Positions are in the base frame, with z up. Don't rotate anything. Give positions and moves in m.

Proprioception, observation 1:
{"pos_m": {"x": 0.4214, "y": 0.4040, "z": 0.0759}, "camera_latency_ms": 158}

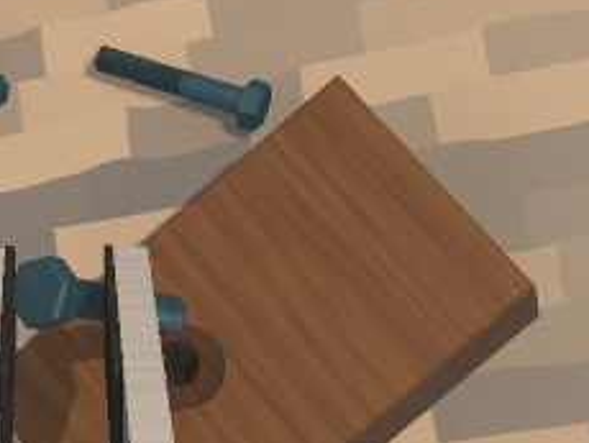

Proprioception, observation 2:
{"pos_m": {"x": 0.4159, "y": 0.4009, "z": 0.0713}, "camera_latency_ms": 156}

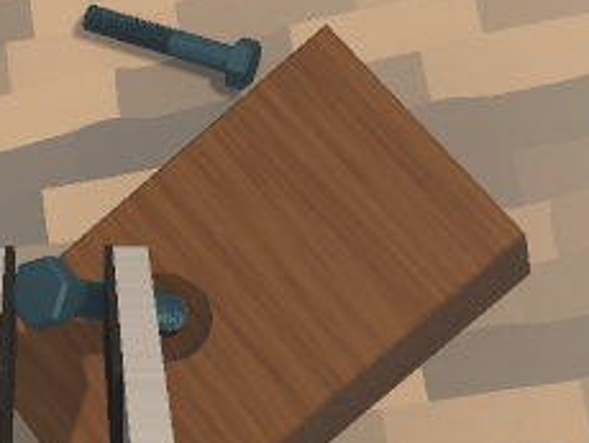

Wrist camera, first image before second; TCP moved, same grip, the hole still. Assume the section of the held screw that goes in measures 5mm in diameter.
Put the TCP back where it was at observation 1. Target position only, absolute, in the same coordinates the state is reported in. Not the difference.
{"x": 0.4214, "y": 0.4040, "z": 0.0759}
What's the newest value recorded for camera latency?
156 ms
